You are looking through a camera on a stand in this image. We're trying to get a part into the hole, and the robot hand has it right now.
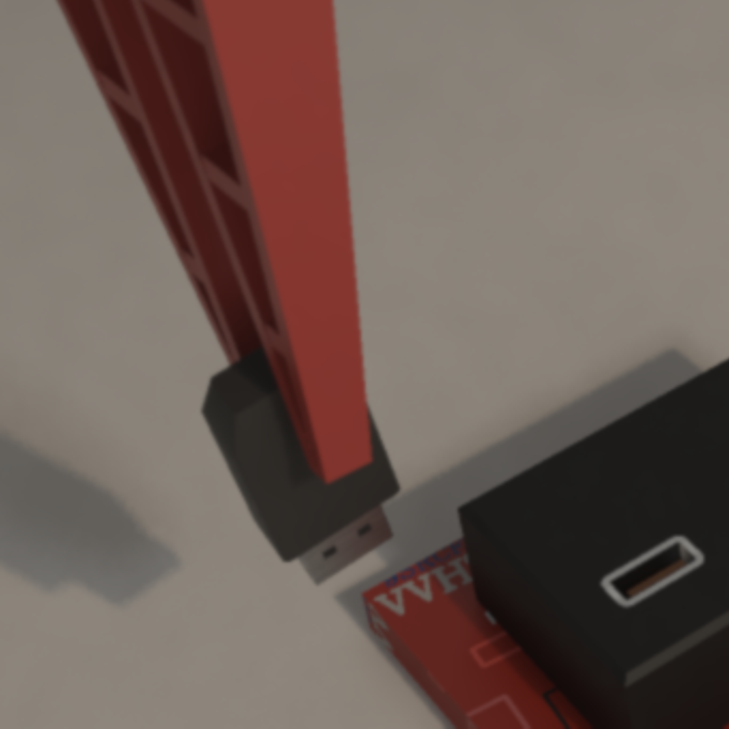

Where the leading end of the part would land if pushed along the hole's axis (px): (378, 674)
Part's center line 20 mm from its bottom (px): (314, 474)
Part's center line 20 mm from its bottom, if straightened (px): (321, 443)
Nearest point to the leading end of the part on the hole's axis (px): (634, 447)
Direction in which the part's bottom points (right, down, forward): [0.05, 0.61, 0.79]

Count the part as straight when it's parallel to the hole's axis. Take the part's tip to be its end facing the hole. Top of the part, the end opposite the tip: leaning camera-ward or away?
Camera-ward

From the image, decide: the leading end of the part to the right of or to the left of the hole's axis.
Left

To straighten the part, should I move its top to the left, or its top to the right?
Top to the right

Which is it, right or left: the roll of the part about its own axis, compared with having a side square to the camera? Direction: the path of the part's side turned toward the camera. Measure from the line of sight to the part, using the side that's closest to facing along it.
Right

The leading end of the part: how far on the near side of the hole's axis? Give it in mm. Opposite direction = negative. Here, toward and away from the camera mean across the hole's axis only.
+8

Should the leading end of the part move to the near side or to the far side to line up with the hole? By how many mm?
8 mm to the far side
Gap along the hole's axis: 25 mm
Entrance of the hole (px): (653, 570)
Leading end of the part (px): (347, 550)
